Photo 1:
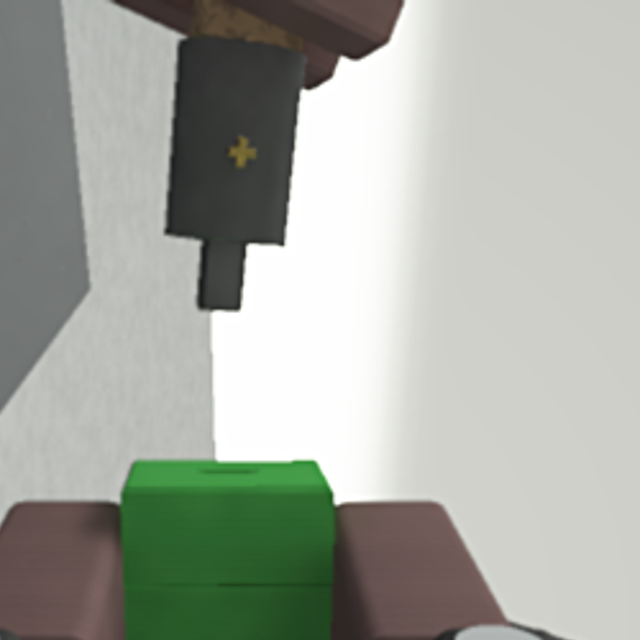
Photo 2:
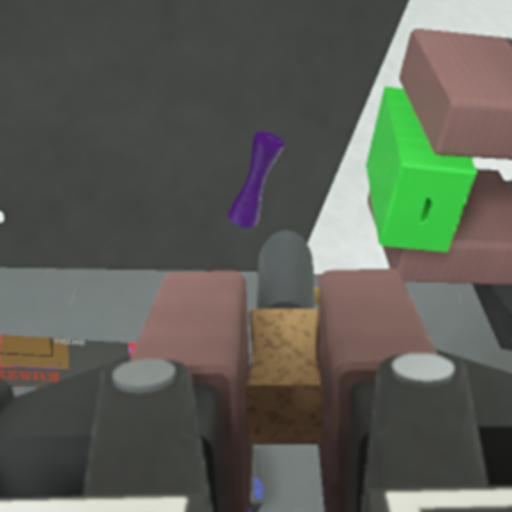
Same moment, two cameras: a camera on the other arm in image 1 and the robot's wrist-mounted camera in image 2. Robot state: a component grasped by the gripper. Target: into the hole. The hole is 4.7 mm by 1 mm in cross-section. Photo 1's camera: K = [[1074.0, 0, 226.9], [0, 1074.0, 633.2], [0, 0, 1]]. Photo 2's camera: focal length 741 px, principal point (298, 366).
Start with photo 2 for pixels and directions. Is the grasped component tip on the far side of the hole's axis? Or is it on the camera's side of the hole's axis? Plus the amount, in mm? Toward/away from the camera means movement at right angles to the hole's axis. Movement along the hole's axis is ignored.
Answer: Camera's side, 6 mm
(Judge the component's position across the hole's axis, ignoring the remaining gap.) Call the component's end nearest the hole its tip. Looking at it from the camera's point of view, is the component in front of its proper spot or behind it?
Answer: front
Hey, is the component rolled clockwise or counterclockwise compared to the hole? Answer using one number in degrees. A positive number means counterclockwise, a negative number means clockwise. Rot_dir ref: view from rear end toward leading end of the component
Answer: 8
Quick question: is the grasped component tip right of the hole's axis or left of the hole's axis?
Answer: Left
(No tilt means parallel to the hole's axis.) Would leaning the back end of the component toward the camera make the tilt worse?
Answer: Yes
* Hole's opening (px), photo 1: (226, 471)
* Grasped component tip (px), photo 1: (219, 312)
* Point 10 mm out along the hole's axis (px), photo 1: (226, 333)
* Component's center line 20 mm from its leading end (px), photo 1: (240, 68)
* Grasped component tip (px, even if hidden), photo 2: (286, 241)
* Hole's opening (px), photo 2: (426, 211)
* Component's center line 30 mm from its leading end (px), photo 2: (284, 389)
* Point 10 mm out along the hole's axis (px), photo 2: (436, 252)
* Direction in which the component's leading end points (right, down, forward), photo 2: [-0.01, -0.66, 0.75]
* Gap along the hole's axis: 10 mm
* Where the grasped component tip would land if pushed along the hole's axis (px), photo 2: (285, 198)
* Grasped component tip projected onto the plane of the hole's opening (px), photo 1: (219, 428)
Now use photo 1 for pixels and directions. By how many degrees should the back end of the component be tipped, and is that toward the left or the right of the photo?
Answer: 5°, toward the left.
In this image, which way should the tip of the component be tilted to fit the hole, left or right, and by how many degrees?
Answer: Right, 5 degrees
